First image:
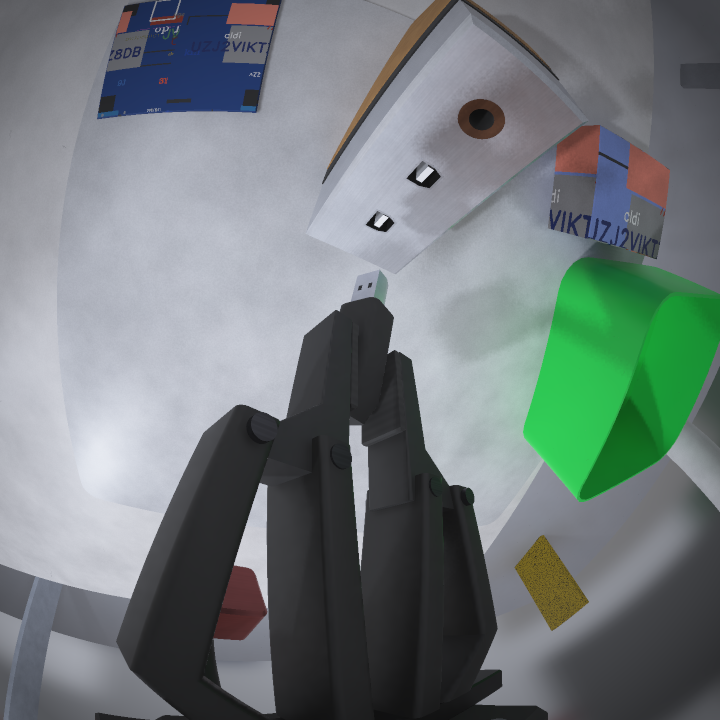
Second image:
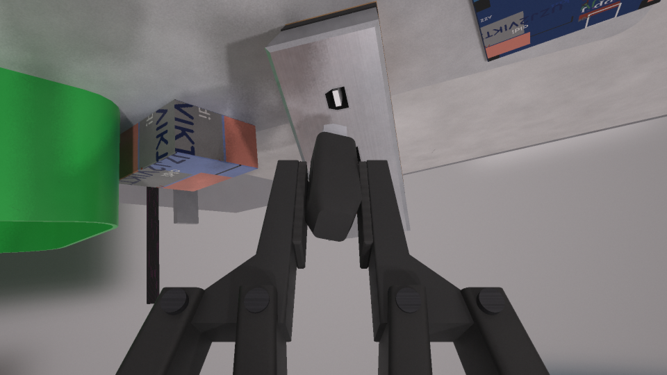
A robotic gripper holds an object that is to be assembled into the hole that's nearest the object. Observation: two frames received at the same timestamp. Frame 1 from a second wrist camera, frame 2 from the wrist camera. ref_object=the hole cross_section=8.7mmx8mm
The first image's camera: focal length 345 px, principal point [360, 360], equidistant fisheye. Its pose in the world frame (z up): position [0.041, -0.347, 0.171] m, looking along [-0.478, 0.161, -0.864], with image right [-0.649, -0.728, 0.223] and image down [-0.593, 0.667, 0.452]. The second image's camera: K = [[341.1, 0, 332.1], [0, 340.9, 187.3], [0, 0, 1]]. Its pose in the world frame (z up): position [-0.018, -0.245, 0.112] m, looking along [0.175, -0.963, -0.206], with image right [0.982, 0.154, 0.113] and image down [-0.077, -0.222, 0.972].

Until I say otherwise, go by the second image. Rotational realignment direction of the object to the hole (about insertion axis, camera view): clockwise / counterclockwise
counterclockwise

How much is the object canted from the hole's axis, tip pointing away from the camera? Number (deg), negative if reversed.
0

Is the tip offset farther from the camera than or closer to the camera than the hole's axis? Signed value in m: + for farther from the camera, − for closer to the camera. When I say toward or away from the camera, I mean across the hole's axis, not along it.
0.0021

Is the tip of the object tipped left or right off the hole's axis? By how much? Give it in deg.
Left, 4°

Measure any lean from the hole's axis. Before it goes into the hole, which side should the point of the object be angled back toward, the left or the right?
It should be angled back toward the right.
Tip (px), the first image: [374, 279]
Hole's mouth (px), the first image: [380, 222]
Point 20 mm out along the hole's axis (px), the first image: [373, 265]
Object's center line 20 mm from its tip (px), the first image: [362, 334]
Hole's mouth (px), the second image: [336, 99]
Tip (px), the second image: [332, 134]
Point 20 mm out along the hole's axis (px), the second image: [333, 119]
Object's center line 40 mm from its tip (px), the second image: [332, 212]
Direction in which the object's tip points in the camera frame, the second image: [0.00, -0.58, 0.81]
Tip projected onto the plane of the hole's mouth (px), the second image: [337, 104]
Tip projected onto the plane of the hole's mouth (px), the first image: [384, 219]
